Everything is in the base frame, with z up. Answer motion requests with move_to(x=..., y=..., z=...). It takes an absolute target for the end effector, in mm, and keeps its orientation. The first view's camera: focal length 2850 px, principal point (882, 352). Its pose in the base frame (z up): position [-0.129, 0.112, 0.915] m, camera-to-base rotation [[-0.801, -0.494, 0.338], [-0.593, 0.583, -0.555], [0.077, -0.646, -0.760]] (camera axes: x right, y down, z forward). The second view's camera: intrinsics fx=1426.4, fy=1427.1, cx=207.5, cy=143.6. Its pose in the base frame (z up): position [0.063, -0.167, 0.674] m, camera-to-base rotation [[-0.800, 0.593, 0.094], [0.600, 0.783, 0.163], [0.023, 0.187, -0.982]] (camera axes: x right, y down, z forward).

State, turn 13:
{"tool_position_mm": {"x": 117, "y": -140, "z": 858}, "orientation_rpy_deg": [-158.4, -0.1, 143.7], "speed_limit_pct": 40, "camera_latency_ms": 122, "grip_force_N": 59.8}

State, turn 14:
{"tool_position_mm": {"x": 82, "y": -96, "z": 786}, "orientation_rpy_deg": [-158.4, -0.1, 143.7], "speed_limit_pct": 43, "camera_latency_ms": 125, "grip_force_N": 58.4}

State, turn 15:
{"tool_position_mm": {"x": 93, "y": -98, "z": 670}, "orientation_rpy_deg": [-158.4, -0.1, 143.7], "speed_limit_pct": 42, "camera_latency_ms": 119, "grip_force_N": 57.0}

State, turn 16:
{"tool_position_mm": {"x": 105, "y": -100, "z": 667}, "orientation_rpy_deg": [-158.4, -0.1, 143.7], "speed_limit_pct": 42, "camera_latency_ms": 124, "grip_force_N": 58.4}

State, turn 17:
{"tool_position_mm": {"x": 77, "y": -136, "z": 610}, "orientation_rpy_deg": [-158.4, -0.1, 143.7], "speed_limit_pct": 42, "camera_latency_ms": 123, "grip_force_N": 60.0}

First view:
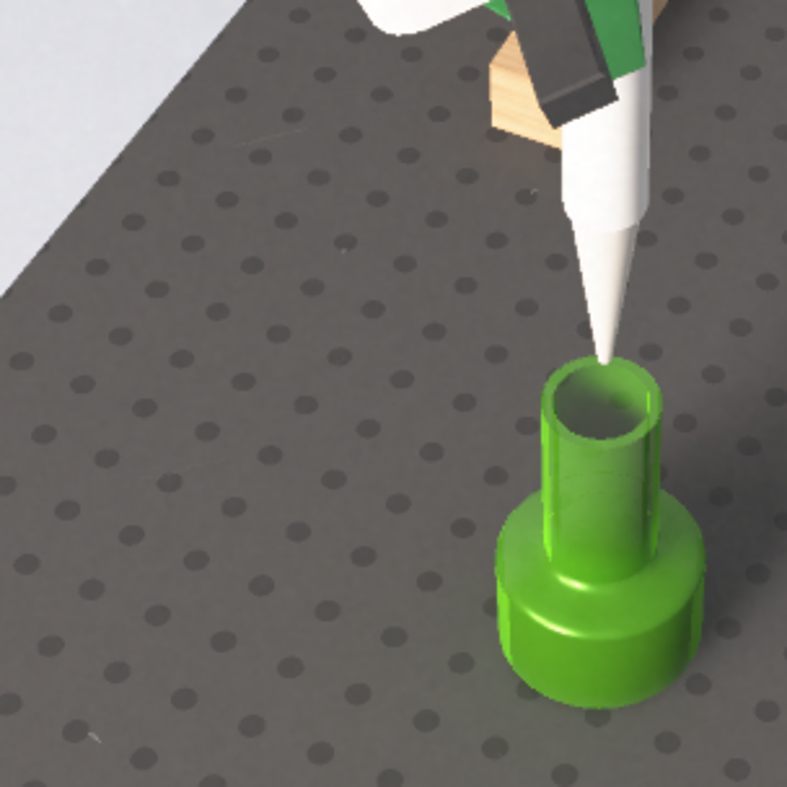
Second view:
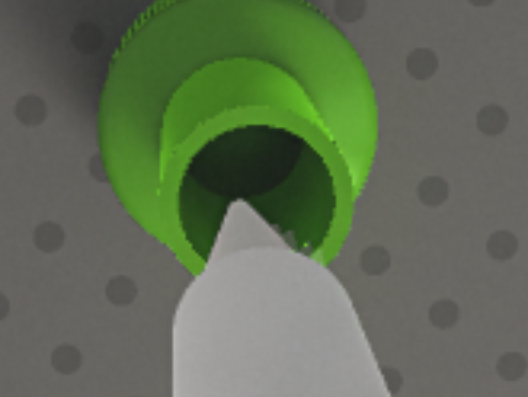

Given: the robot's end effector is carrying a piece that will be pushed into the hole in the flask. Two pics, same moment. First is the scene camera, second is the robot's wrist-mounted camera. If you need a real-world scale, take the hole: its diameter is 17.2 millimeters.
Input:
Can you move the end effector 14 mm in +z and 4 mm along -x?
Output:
move_to(x=73, y=-136, z=624)

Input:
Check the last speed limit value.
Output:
42%

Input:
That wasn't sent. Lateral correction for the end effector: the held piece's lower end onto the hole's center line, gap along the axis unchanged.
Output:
move_to(x=76, y=-134, z=610)

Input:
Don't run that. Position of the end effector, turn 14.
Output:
{"x": 82, "y": -96, "z": 786}
